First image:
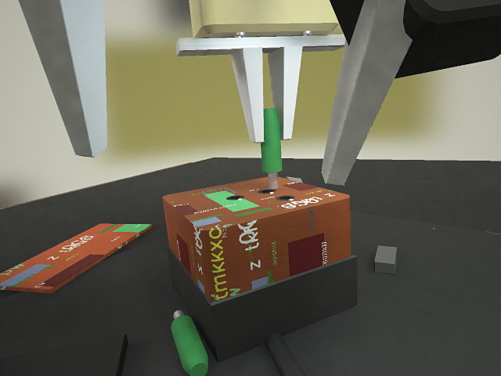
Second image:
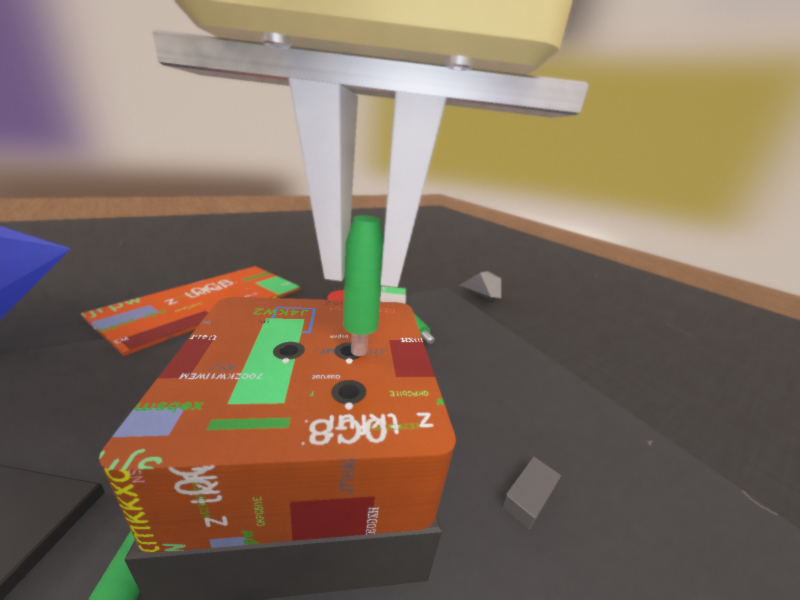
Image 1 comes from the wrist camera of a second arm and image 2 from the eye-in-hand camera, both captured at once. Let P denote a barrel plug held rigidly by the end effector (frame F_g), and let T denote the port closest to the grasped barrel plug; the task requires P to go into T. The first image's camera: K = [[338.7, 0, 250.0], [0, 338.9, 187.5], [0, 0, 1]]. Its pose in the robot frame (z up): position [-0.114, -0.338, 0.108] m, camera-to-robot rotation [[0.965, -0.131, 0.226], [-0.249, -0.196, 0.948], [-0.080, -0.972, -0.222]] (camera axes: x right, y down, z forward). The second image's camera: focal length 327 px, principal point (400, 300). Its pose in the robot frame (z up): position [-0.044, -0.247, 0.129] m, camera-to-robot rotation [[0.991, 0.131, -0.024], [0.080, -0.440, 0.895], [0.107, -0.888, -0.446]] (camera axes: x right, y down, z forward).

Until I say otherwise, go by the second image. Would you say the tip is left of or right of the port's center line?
Right
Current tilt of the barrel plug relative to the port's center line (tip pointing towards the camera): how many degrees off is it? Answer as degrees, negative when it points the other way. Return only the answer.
-1
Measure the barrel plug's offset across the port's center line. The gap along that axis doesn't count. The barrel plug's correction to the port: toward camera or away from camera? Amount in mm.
Away from camera, 2 mm.
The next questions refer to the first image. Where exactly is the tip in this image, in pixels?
(273, 189)
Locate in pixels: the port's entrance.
(266, 191)
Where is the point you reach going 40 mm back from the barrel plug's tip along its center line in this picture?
(269, 118)
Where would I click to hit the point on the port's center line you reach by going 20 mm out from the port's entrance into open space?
(264, 157)
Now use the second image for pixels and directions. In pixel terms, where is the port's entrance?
(349, 350)
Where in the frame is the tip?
(359, 352)
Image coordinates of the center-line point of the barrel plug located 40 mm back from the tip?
(366, 237)
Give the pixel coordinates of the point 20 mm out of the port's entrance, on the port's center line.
(351, 299)
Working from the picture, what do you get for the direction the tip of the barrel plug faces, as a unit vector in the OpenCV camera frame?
[-0.11, 0.88, 0.46]
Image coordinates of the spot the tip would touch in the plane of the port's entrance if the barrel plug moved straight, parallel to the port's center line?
(358, 355)
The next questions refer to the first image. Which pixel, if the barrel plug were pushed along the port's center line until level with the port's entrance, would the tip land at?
(273, 191)
